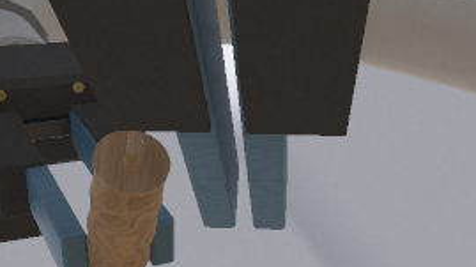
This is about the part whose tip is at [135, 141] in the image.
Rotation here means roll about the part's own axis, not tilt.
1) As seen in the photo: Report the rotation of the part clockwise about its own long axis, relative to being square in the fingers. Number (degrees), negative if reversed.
22.3

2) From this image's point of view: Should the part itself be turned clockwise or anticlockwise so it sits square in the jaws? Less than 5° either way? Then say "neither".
anticlockwise

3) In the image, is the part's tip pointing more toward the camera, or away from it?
toward

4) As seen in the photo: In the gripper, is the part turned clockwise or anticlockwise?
clockwise
